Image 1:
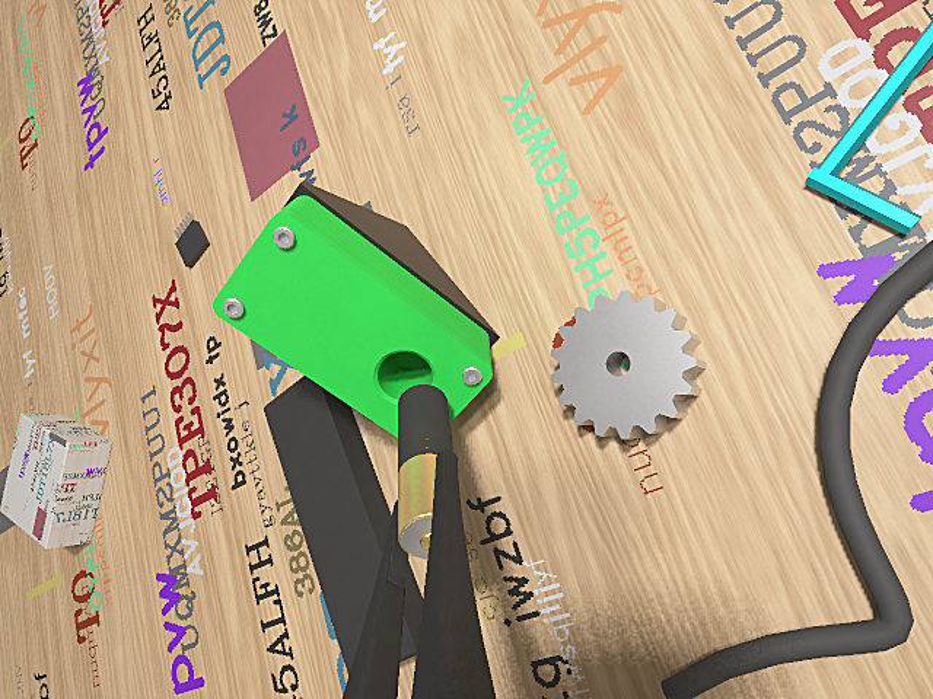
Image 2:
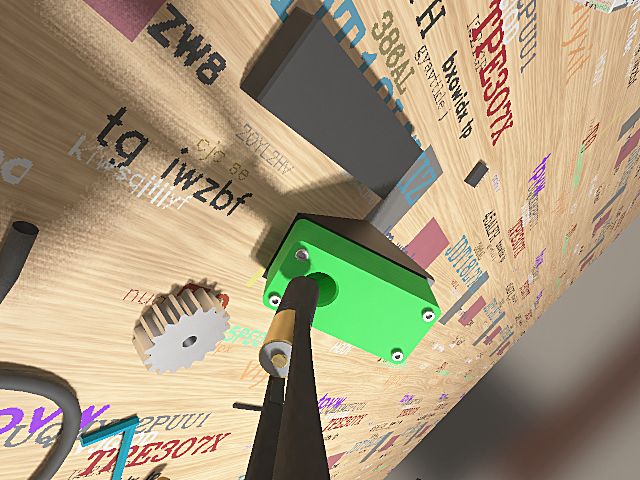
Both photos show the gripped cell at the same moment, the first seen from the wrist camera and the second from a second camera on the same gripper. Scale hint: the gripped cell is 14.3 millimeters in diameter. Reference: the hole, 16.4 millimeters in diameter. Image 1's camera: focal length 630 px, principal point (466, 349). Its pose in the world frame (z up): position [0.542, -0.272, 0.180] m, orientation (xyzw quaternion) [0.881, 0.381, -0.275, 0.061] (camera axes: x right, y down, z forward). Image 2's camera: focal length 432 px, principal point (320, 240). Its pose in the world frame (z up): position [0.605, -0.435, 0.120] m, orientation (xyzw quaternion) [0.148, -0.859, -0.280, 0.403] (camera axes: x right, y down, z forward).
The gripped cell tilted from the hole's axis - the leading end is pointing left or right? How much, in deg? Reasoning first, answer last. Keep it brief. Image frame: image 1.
Leading end at (422, 404)
30 mm back along its center line: (427, 475)
If it were straight, that would be at (415, 464)
The difference has a component of 13.5 px right
At about 4.09 px/mm, that's 13.5 / 4.09 = 3.3 mm
Its back end leans asin(3.3 / 30) = 6° that way, so its leading end points left
Answer: 6° left
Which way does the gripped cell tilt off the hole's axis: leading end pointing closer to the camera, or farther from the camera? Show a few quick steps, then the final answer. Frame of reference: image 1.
Leading end at (422, 404)
30 mm back along its center line: (427, 475)
If it were straight, that would be at (415, 464)
The difference has a component of 10.1 px farther from the camera
At about 3.39 px/mm, that's 10.1 / 3.39 = 3.0 mm
Its back end leans asin(3.0 / 30) = 6° that way, so its leading end points closer to the camera
Answer: Closer
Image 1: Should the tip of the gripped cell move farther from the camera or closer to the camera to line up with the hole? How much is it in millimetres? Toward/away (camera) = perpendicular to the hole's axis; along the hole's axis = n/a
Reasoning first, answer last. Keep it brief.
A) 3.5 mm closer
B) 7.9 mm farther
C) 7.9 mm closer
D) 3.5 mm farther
Image 1: leading end at (422, 404), hole at (404, 378)
Image 2: leading end at (303, 291), hole at (318, 289)
Let g be the gap along the axis, d the offset away from image 1's camera, and s the offset to the right in image 1
s ≈ 6.3 mm
In image 1 it looks 6.2 mm out along the axis: 0.46 g + 0.89 d - 0.03 s = 6.2
In image 2 it looks 0.7 mm out along the axis: 0.51 g - 0.86 d + 0.02 s = 0.7
Solving: g = 7.1 mm, d = 3.5 mm
Answer: A
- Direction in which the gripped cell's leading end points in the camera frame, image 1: [-0.10, -0.51, 0.85]
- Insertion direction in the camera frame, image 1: [0.00, -0.41, 0.91]
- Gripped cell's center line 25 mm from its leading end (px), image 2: (293, 320)
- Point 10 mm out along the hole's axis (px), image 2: (318, 301)
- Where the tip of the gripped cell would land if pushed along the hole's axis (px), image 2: (303, 282)
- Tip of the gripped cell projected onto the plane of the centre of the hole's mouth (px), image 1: (424, 392)
